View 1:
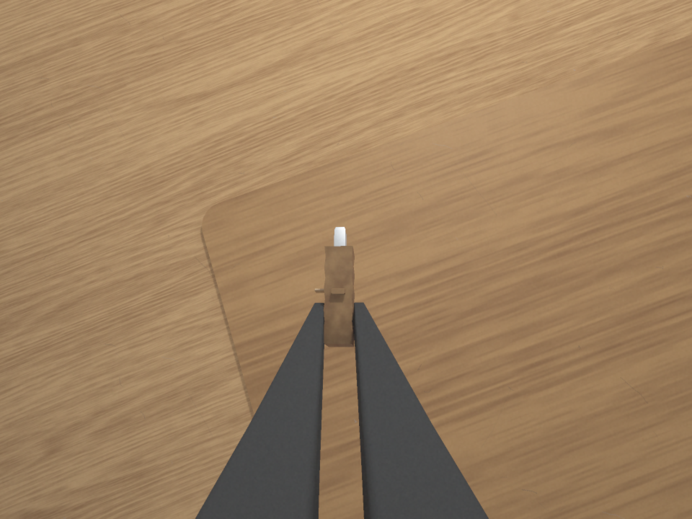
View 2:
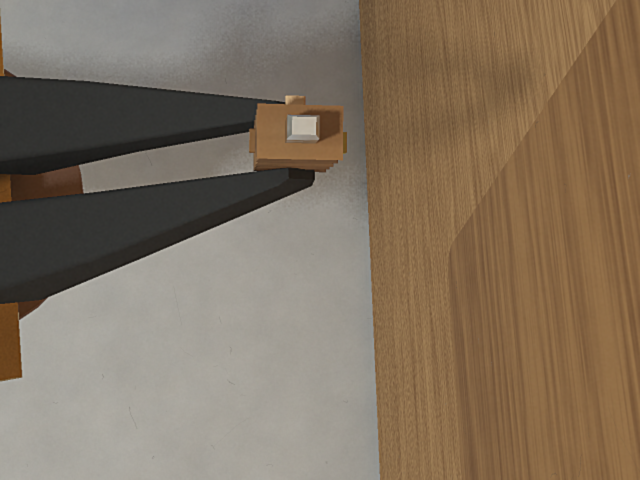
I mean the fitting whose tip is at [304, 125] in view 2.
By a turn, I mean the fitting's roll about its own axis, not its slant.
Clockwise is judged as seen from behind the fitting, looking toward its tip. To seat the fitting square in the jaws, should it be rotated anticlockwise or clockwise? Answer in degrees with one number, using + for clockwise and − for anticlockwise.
+4

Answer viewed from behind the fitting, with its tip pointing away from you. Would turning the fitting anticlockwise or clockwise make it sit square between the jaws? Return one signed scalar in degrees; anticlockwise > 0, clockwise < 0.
-4

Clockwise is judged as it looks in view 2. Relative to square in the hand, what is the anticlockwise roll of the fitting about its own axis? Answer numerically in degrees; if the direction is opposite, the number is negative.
-4
